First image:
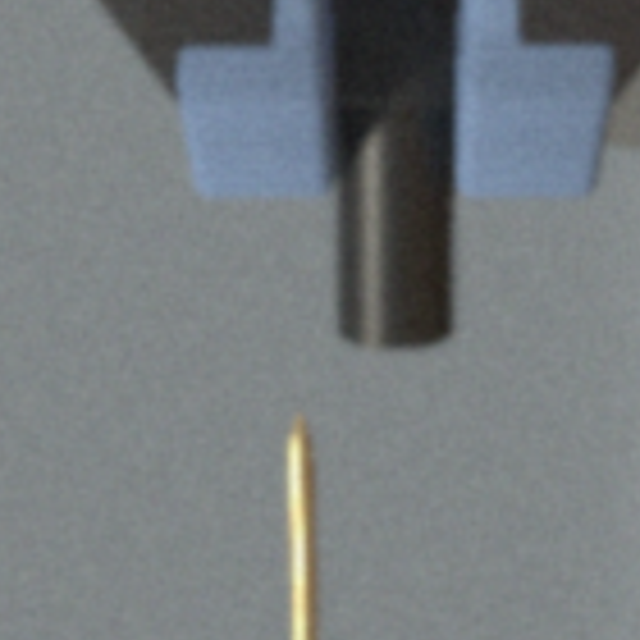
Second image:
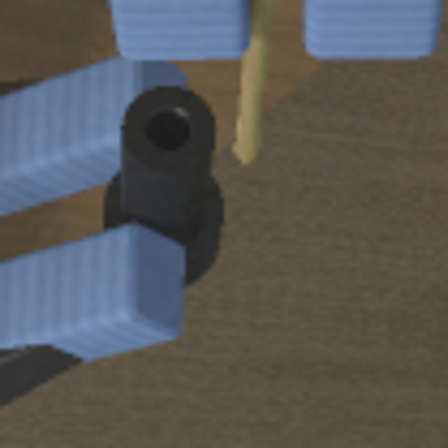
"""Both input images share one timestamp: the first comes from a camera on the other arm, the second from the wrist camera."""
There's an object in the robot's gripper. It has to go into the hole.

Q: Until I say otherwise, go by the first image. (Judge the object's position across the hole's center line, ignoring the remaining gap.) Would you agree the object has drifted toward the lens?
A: No

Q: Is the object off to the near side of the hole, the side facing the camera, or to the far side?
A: far

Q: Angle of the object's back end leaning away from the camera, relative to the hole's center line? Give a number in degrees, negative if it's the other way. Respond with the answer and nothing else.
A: -1

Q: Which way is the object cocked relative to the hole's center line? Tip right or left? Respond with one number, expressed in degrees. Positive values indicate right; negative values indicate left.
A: -1
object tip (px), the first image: [299, 412]
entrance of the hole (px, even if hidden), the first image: [396, 330]
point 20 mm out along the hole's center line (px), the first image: [396, 603]
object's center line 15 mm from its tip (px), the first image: [305, 608]
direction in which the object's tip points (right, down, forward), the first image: [-0.02, -0.96, -0.28]
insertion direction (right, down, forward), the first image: [-0.01, -0.95, -0.30]
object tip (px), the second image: [245, 164]
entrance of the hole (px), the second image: [169, 128]
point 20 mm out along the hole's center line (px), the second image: [176, 15]
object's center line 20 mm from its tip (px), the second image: [257, 45]
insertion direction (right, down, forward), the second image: [-0.03, 0.43, 0.90]
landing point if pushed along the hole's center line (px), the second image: [239, 206]
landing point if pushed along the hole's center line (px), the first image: [298, 300]

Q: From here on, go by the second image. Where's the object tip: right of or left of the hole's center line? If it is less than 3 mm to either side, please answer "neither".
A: right

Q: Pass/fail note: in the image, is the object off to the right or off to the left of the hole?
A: Off to the right
